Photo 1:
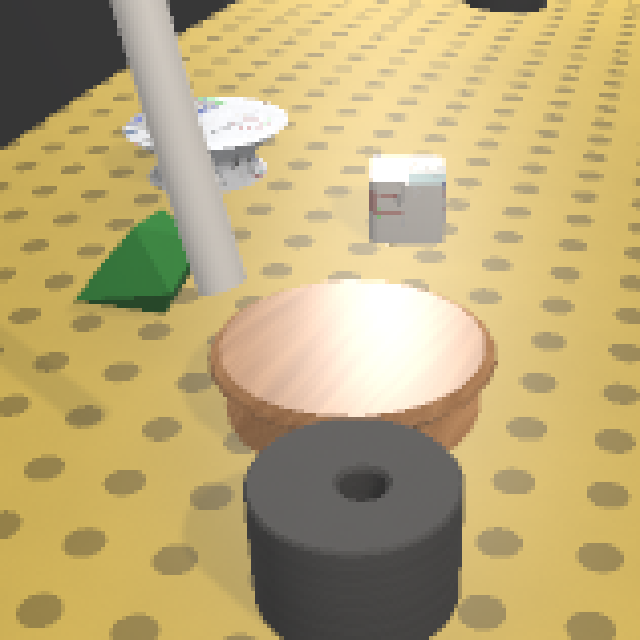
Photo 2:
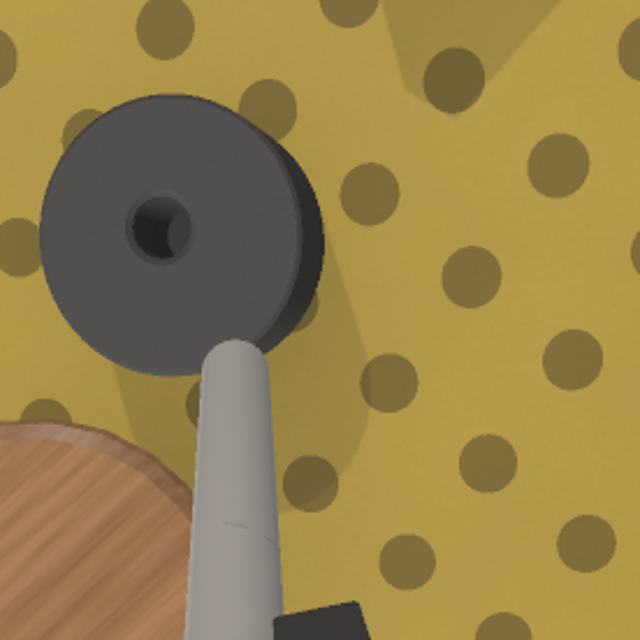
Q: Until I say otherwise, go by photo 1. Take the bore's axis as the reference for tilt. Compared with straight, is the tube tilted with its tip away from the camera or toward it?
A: It's tilted with its tip toward the camera.
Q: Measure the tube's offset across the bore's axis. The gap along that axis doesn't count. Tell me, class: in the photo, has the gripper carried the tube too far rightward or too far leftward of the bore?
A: It has carried it too far leftward.
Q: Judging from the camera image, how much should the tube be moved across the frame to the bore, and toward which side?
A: 22 mm toward the right
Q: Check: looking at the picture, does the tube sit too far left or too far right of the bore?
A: Too far left
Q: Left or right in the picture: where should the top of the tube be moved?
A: Right
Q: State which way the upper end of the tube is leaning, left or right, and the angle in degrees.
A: Left, 14 degrees
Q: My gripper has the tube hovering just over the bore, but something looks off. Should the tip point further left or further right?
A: Further left.
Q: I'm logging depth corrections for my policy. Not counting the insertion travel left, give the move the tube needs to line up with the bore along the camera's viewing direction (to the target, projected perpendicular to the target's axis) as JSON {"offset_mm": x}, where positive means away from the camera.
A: {"offset_mm": -14}
